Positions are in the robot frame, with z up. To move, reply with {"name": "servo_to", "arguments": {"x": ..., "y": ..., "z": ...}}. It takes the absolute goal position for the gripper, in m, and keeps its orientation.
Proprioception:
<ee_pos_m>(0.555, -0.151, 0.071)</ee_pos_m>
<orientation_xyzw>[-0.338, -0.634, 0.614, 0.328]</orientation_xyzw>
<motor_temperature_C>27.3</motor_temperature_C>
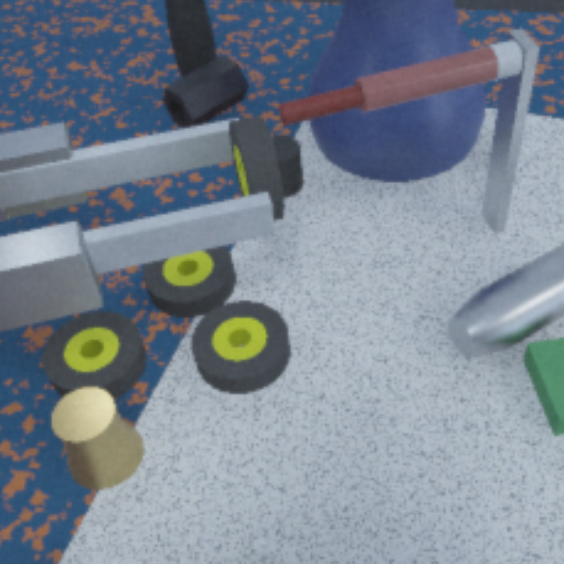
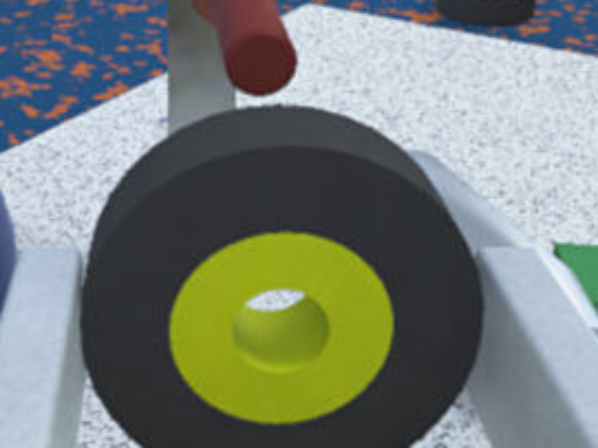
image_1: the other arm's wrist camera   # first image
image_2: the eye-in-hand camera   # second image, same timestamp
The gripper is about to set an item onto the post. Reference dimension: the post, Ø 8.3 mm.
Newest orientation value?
[-0.338, -0.634, 0.614, 0.328]
